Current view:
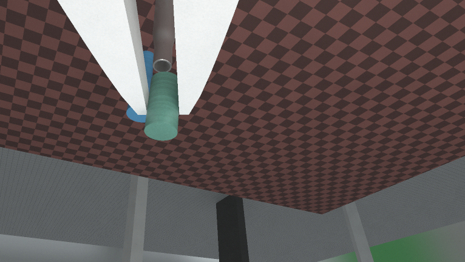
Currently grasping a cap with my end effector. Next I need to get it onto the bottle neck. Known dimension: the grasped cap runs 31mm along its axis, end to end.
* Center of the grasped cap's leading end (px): (165, 81)
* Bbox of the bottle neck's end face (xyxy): [152, 59, 171, 73]
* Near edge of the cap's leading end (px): (166, 71)
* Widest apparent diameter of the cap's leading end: 30 px
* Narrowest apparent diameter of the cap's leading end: 19 px
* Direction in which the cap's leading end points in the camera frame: [0.03, -0.81, 0.59]
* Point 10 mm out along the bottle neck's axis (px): (161, 80)
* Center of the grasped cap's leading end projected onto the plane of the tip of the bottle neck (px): (166, 68)
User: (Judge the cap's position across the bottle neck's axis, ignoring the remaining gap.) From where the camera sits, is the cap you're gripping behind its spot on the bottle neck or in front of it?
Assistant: Behind
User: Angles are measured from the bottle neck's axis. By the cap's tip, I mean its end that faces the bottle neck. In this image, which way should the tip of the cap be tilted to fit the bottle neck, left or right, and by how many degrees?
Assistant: Left, 2 degrees
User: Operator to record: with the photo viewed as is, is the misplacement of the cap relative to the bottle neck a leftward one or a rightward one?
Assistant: Rightward
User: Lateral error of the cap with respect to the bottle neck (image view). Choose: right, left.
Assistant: Right
